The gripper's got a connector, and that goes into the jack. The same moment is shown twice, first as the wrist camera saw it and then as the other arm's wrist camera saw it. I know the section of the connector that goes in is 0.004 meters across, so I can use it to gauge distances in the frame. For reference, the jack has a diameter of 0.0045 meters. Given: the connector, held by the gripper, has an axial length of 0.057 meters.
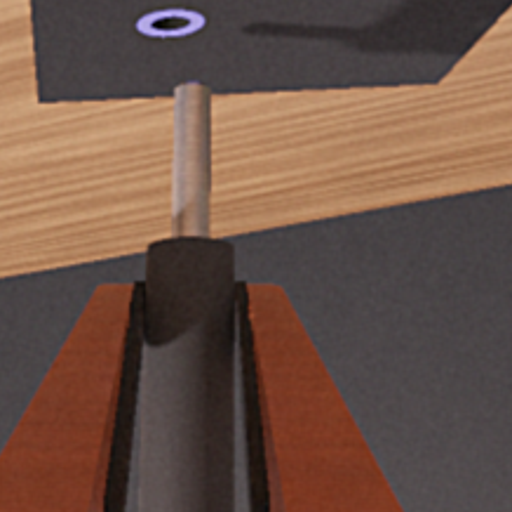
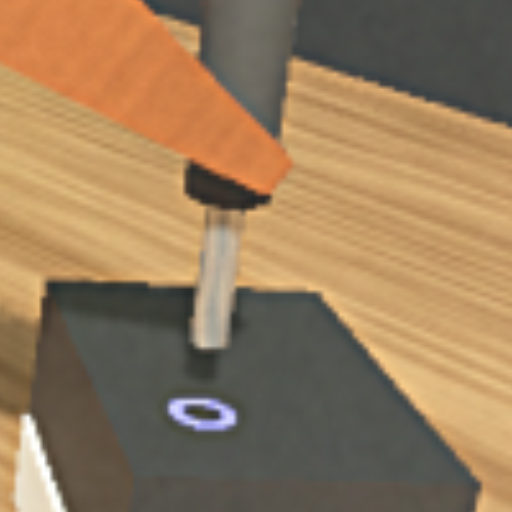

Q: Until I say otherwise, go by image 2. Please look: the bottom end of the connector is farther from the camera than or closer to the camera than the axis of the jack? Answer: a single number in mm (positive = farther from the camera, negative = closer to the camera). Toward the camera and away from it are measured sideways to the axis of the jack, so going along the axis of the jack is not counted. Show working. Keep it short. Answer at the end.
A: Image 2: leading end at (208, 344), jack at (202, 413)
Image 1: leading end at (193, 86), jack at (170, 23)
Let g be the gap along the axis, d the offset away from image 2's camera, and s the offset to the right in image 2
s ≈ -0.5 mm
In image 2 it looks 7.4 mm out along the axis: 0.91 g + 0.41 d = 7.4
In image 1 it looks 1.8 mm across the axis (right is positive): 0.91 d - 0.42 s = 1.8
Solving: g = 7.3 mm, d = 1.7 mm
Final answer: 1.7
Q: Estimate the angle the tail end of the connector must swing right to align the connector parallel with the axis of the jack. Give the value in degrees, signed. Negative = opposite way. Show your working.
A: Leading end at (208, 344)
30 mm back along its center line: (241, 80)
If it were straight, that would be at (253, 72)
The difference has a component of 10.6 px left
At about 10.05 px/mm, that's 10.6 / 10.05 = 1.1 mm
Its tail end leans asin(1.1 / 30) = 2° that way, so its leading end points right
Final answer: 2
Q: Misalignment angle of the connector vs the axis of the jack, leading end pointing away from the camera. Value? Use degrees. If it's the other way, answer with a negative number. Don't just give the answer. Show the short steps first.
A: If it were straight, the connector would be seen about 68° from end-on
It's seen about 61° from end-on
Its tail end leans 68 - 61 = 7° closer to the camera, so its leading end points farther from the camera
Final answer: 7
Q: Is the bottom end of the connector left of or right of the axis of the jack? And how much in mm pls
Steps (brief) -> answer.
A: Leading end at (208, 344), jack at (202, 413)
Gap along the axis ≈ 7.4 mm
Pushed straight in, it lands at (198, 406)
Its miss has a component of 4.9 px left
Scale that way ≈ 9.21 px/mm
Offset = 4.9 / 9.21 = 0.5 mm
Final answer: 0.5 mm left
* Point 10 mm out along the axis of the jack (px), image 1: (178, 110)
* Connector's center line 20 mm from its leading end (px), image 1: (190, 267)
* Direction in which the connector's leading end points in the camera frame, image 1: [-0.01, -0.93, 0.38]
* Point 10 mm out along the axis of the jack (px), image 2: (216, 328)
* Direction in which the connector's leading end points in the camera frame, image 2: [-0.06, 0.87, 0.49]
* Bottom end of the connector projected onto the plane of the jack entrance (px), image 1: (187, 22)
